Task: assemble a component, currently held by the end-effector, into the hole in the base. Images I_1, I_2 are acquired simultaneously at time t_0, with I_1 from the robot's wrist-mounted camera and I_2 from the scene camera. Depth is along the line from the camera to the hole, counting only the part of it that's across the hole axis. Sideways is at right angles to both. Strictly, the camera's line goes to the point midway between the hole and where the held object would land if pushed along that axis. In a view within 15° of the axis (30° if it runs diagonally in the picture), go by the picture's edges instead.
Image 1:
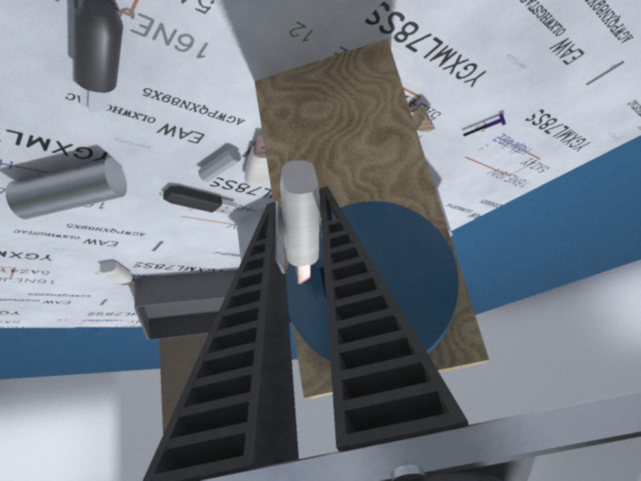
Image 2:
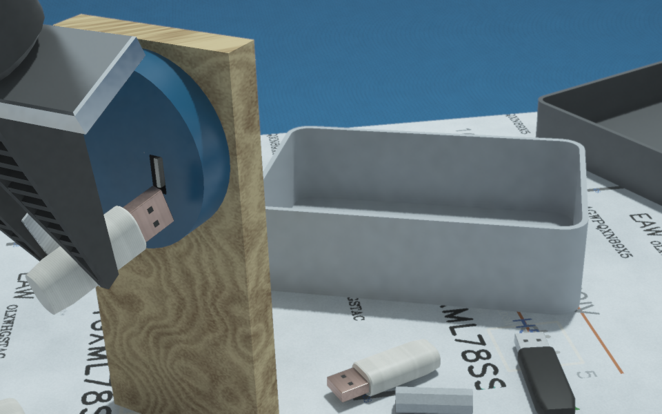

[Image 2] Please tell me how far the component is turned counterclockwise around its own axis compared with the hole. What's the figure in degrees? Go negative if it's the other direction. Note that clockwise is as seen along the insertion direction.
1

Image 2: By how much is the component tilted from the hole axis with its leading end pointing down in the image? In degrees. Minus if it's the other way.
-3

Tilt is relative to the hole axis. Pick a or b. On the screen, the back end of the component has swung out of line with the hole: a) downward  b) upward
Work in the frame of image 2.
a

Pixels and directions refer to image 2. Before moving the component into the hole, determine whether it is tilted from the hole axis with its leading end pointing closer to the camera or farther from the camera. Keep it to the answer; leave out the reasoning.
closer

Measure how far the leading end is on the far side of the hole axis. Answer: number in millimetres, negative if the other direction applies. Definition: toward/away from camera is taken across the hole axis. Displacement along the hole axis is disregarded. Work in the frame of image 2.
-3.4

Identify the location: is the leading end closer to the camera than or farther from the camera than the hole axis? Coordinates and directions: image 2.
closer

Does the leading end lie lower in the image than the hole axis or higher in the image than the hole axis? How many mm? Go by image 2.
lower, 8.0 mm
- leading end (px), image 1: (302, 269)
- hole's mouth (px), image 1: (329, 281)
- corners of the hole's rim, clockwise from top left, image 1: (319, 267), (332, 264), (338, 296), (325, 300)
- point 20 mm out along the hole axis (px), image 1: (315, 266)
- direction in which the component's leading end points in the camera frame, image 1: [-0.02, 0.63, 0.78]
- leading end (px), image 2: (163, 203)
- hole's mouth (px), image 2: (157, 174)
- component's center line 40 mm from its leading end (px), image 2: (52, 285)
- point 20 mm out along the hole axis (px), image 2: (114, 202)
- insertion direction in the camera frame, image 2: [0.49, -0.42, 0.77]
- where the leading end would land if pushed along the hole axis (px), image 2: (179, 192)
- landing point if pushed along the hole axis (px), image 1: (307, 275)

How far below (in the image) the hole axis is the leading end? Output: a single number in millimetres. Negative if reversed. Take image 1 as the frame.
-3.0

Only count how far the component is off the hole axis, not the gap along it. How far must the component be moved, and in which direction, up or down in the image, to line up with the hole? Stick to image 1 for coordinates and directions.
3.0 mm down

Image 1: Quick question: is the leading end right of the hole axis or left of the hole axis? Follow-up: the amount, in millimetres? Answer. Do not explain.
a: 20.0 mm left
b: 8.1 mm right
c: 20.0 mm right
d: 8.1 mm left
d

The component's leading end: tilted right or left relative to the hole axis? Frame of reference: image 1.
left

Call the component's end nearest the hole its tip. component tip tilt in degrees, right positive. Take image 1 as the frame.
-13
